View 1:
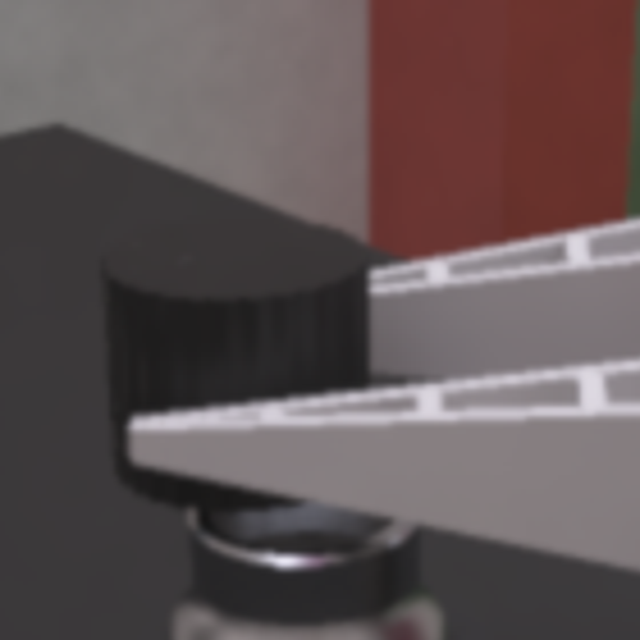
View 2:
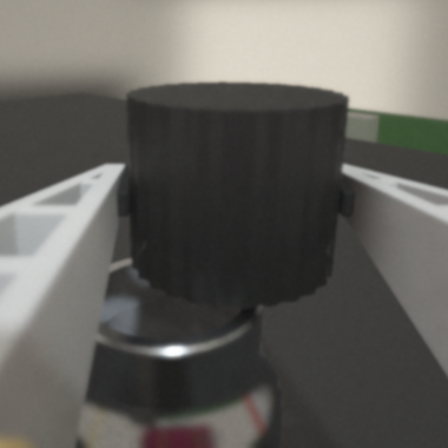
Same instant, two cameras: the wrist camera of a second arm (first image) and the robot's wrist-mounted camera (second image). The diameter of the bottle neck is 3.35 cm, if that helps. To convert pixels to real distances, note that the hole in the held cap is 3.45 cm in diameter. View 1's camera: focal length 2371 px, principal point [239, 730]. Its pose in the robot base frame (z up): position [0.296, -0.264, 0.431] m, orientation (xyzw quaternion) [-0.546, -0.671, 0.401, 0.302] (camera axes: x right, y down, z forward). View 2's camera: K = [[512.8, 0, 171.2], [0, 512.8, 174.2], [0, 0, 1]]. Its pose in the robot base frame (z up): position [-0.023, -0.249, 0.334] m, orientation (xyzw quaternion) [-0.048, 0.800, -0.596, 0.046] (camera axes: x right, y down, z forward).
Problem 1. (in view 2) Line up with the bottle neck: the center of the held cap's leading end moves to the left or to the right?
Left

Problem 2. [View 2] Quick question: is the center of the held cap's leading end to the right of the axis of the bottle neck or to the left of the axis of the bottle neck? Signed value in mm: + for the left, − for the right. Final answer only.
-11.6

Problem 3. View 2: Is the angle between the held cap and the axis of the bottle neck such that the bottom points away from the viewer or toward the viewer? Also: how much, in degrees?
Toward, 0.2°

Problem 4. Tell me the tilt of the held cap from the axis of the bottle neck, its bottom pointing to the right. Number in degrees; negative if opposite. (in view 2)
-0.9

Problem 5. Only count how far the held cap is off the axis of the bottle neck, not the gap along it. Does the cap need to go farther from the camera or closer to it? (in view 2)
Closer to the camera, by 10.6 mm.

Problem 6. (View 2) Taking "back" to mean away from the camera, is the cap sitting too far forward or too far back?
too far back

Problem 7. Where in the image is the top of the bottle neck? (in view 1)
[304, 509]

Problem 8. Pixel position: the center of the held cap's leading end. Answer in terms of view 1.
[242, 461]

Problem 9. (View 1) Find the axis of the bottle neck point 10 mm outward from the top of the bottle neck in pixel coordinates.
[303, 445]

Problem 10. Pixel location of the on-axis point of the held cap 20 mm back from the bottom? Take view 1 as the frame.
[238, 333]

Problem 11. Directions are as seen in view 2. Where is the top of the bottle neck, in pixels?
[166, 292]

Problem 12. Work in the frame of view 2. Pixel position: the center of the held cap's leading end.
[229, 256]

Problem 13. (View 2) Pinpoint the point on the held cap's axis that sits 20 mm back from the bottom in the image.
[233, 156]

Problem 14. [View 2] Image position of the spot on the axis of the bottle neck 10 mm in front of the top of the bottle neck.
[165, 240]

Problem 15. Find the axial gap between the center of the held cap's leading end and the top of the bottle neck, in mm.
2.2 mm

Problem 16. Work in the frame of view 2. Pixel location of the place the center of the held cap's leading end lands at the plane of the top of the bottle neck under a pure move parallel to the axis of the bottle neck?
[229, 266]

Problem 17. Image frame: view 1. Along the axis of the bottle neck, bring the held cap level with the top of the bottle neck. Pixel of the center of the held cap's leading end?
[243, 475]

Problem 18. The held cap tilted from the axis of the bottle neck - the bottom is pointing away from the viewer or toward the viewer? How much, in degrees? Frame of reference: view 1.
Toward, 0.9°

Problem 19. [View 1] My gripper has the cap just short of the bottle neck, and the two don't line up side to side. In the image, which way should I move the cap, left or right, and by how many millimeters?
Right, 8.9 mm

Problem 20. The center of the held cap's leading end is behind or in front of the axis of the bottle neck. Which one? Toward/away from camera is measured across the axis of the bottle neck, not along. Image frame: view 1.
Behind

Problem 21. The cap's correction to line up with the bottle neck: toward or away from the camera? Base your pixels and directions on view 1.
Toward
